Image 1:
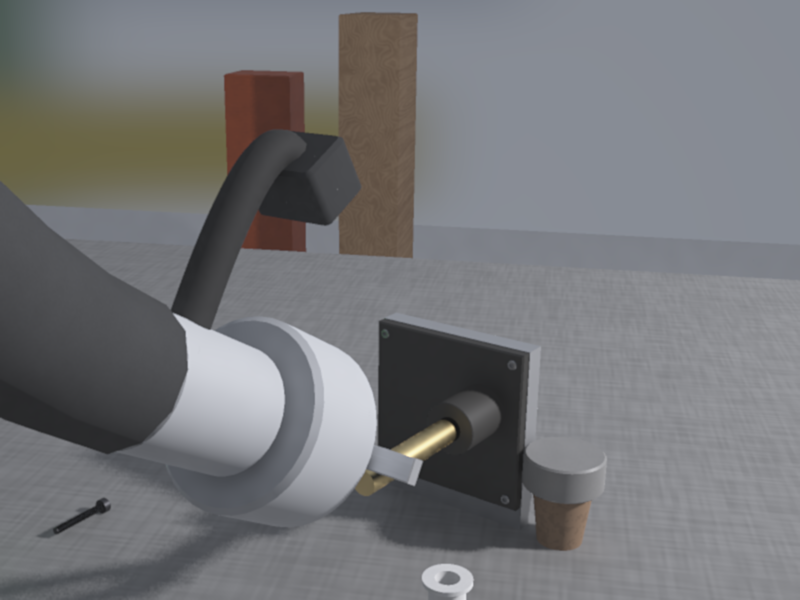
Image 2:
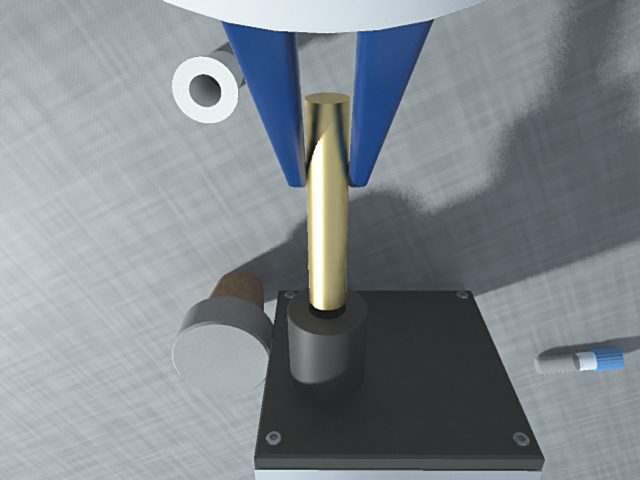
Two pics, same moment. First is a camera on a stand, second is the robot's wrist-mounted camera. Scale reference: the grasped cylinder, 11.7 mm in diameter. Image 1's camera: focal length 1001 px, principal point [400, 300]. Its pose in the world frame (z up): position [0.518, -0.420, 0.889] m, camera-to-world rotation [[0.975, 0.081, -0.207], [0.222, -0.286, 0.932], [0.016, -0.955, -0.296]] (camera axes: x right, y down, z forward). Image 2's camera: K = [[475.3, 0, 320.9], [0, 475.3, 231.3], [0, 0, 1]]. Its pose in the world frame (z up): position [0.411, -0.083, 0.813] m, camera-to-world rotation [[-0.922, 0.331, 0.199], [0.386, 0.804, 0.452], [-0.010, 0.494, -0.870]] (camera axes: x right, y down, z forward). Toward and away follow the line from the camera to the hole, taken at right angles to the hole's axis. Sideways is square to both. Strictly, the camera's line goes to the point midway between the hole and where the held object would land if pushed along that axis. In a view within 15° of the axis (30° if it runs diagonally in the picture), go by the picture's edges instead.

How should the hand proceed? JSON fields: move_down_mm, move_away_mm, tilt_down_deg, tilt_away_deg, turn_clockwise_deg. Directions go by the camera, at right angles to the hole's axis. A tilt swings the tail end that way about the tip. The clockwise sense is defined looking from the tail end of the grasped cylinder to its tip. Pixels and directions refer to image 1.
{"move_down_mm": 0.1, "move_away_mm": -0.1, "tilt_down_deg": 0, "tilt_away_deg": 0, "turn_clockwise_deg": 0}
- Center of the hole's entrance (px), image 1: [449, 429]
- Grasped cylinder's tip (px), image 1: [444, 431]
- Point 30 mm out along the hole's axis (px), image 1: [413, 451]
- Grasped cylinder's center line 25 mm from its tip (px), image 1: [414, 450]
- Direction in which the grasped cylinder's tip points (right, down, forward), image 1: [0.57, -0.23, 0.78]
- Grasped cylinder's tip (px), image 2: [327, 298]
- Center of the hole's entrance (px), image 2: [327, 307]
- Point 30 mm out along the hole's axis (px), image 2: [327, 225]
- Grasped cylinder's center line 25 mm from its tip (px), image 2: [327, 230]
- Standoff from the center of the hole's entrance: 3.5 mm
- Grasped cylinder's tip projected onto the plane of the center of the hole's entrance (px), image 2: [327, 307]
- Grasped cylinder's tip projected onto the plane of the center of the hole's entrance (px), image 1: [449, 429]
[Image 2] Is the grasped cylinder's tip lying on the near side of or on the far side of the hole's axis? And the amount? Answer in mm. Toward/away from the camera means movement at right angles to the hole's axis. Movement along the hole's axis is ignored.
0.0 mm
